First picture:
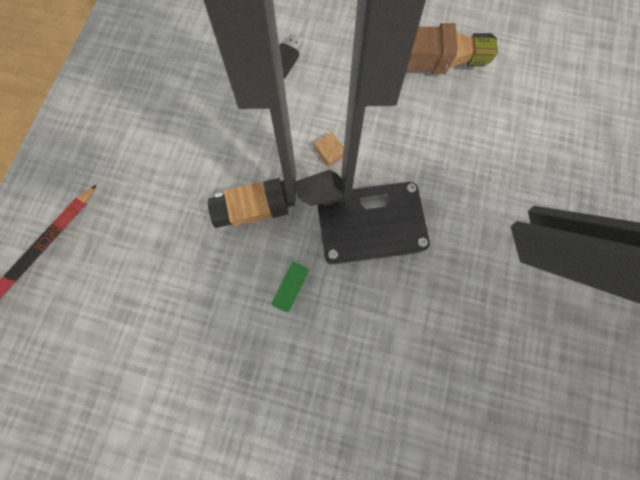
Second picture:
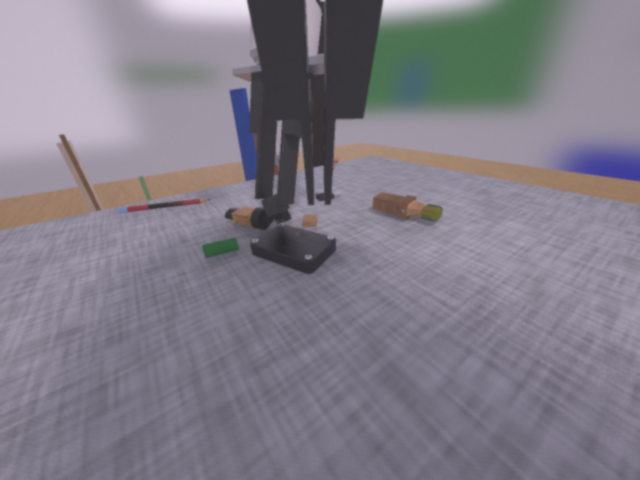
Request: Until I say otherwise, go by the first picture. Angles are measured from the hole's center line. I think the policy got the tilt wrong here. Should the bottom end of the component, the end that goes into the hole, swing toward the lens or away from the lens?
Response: toward
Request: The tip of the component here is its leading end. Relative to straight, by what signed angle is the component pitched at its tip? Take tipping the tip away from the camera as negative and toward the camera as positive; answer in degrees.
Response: -12°
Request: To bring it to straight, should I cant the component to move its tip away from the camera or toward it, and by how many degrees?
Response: Tip toward the camera, 12°
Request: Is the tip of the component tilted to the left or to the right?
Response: The tip is tilted to the right.
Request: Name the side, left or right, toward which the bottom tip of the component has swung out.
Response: right
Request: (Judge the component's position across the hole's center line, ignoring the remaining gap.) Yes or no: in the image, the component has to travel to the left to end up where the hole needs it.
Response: No
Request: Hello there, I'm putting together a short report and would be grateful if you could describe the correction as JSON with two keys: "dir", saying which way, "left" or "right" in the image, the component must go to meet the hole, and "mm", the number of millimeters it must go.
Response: {"dir": "right", "mm": 27}
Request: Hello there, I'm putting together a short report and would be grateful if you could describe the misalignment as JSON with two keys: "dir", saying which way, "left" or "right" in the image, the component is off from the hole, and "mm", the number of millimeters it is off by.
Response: {"dir": "left", "mm": 27}
